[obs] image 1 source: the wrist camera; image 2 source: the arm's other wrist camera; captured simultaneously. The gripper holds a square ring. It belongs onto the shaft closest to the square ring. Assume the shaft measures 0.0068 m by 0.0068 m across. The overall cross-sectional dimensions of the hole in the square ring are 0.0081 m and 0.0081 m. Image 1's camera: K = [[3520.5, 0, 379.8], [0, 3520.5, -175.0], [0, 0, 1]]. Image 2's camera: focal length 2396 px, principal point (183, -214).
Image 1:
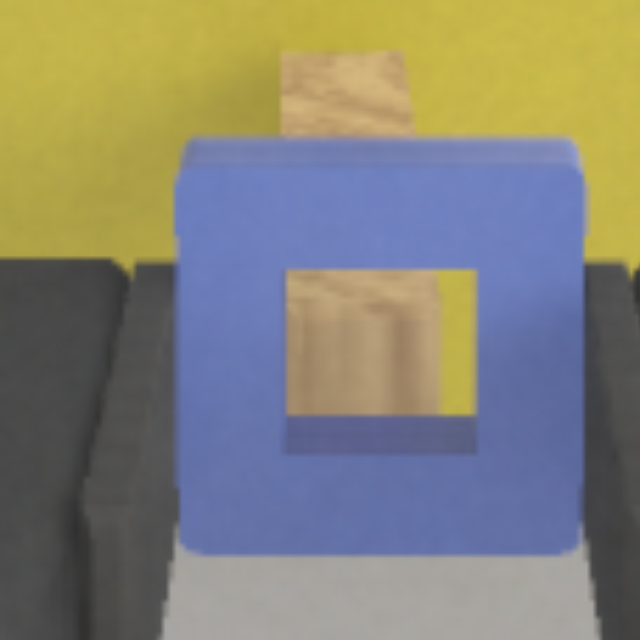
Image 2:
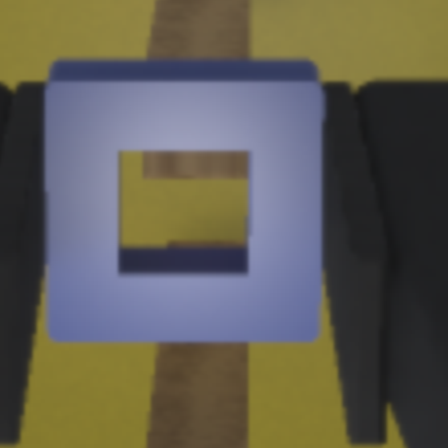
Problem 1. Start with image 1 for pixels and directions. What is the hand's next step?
Shift the square ring 1 mm to the left and 3 mm away from the viewer. Then push it straight on.
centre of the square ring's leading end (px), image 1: (380, 325)
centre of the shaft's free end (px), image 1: (363, 382)
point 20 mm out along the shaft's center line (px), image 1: (377, 568)
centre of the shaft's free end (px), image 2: (195, 131)
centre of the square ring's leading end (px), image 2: (183, 186)
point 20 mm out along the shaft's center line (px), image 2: (185, 243)
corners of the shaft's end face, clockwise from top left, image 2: (151, 88), (239, 89), (239, 173), (151, 172)
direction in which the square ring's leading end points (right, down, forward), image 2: [0.00, -0.18, 0.98]
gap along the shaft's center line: 2 mm
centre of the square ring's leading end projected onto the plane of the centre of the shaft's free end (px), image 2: (184, 178)
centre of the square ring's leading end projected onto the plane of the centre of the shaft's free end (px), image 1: (379, 313)
